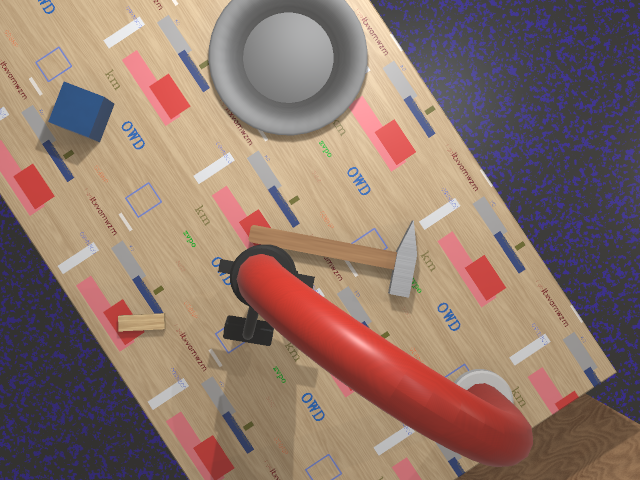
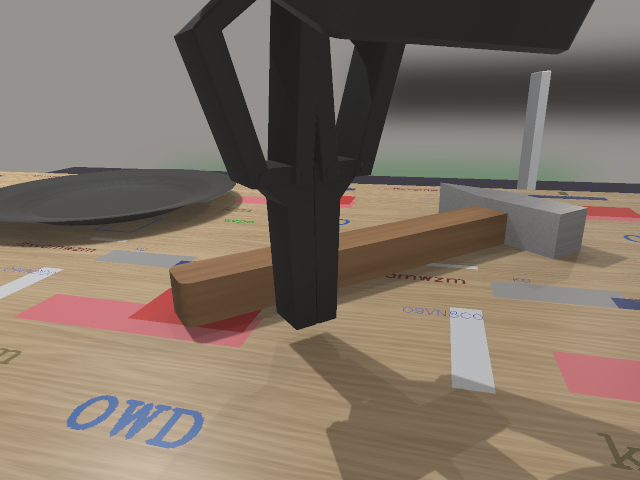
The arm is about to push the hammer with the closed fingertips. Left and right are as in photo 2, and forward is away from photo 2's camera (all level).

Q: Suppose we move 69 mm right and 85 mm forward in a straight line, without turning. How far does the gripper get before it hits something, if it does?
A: About 75 mm
